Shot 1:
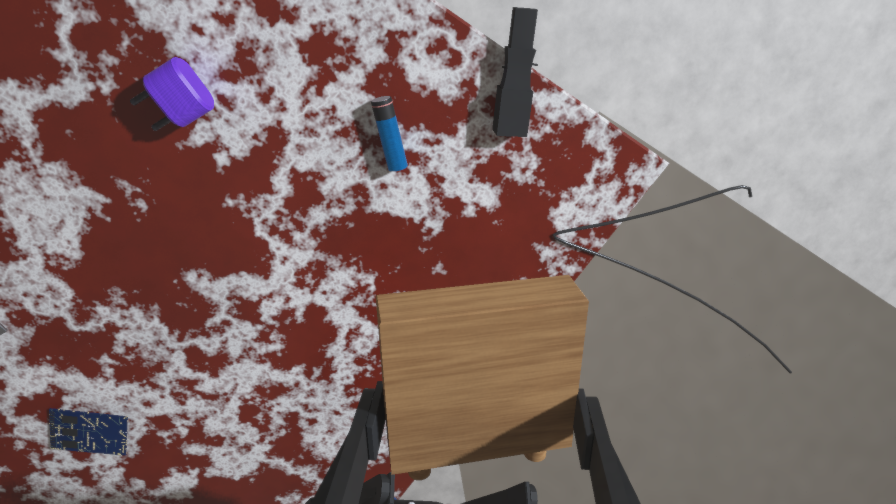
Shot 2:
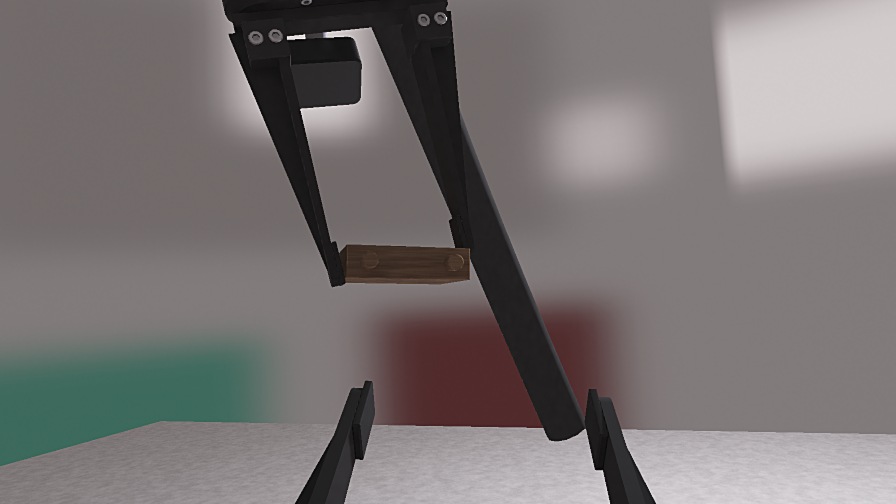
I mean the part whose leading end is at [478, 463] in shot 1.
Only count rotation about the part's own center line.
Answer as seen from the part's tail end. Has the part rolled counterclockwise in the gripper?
yes

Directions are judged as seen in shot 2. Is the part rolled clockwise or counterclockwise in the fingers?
clockwise

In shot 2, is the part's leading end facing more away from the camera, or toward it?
toward

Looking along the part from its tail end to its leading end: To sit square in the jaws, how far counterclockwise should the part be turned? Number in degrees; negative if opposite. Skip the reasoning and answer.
-14
